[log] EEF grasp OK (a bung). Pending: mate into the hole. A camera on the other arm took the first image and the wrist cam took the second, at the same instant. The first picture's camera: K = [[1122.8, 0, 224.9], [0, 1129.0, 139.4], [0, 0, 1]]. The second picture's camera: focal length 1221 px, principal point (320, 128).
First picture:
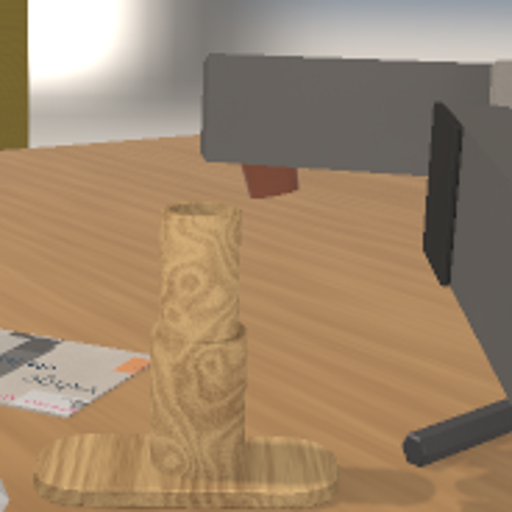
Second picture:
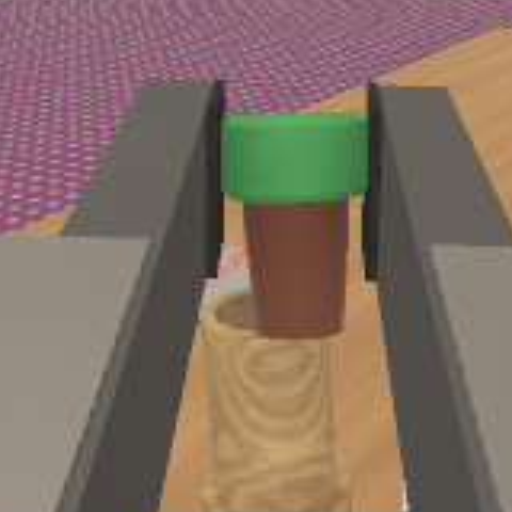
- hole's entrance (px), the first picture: (200, 209)
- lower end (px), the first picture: (274, 193)
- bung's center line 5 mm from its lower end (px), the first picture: (270, 172)
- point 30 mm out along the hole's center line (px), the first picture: (202, 78)
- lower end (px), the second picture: (300, 330)
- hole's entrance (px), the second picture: (263, 309)
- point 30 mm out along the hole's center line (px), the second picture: (249, 110)
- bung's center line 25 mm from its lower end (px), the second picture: (293, 141)
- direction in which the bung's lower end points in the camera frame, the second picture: [0.03, 1.00, 0.04]
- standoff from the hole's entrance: 3.8 mm
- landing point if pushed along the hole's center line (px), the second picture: (301, 357)
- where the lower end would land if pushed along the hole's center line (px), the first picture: (274, 210)
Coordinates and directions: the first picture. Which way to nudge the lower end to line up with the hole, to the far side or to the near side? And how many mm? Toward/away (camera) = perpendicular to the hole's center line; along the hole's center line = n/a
near side, 0.5 mm
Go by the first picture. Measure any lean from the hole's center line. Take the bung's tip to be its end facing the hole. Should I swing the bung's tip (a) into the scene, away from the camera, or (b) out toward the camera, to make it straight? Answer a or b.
a
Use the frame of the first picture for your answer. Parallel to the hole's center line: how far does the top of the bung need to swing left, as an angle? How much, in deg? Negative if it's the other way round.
-12
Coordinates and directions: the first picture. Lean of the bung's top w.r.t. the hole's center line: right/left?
left
